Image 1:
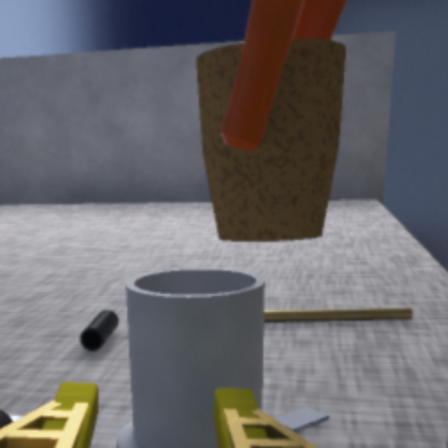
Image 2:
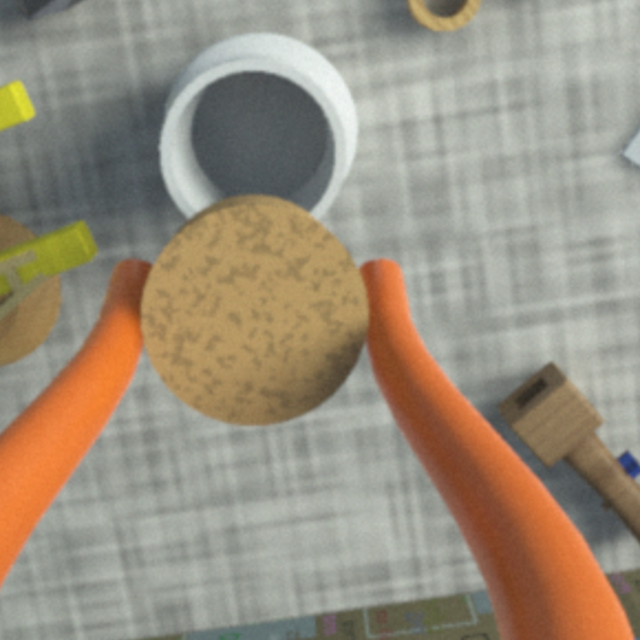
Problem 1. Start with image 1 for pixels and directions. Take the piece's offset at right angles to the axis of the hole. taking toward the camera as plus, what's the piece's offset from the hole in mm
+6.1 mm
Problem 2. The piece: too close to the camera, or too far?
Too close
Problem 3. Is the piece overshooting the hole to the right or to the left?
right
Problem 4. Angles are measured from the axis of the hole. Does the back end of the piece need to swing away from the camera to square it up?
No
